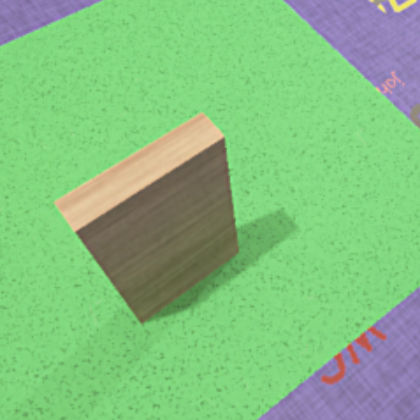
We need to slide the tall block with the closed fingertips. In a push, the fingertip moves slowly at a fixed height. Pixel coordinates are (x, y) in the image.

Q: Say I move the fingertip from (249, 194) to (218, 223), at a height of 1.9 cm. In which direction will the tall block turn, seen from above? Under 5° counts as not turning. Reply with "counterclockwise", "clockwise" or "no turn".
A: no turn
